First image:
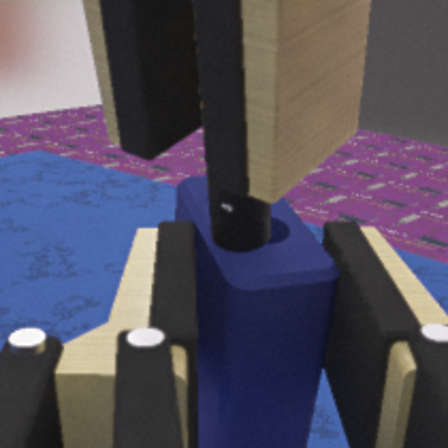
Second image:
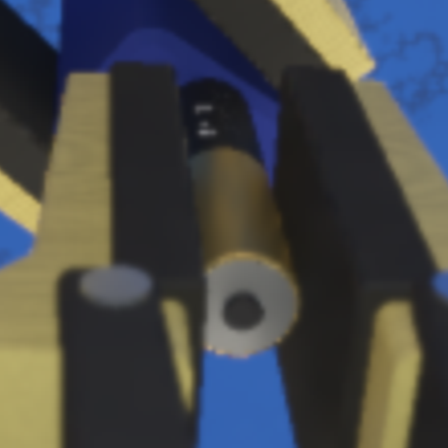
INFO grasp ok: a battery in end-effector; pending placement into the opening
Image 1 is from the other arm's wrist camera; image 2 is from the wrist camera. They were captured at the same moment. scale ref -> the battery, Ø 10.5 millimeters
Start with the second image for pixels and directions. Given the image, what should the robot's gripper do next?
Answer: Tilt the battery's rear end 11° away from the camera, pivoting on its tip. Shift the battery 1 mm left and 6 mm away from the camera. Then push it straight in.
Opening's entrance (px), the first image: (260, 228)
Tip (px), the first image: (241, 235)
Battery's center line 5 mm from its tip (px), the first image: (240, 212)
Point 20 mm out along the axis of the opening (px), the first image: (270, 126)
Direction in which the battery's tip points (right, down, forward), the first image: [0.05, 0.74, 0.67]
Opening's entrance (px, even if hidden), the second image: (201, 154)
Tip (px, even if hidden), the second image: (206, 118)
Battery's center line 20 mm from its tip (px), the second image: (220, 191)
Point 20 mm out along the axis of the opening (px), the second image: (211, 259)
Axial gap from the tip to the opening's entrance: 1 mm
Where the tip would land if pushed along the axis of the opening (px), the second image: (205, 114)
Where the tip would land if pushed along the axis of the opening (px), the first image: (240, 240)

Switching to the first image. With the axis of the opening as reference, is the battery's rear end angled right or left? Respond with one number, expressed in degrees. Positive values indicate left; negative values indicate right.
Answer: 6

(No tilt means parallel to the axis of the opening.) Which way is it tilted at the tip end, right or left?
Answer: right
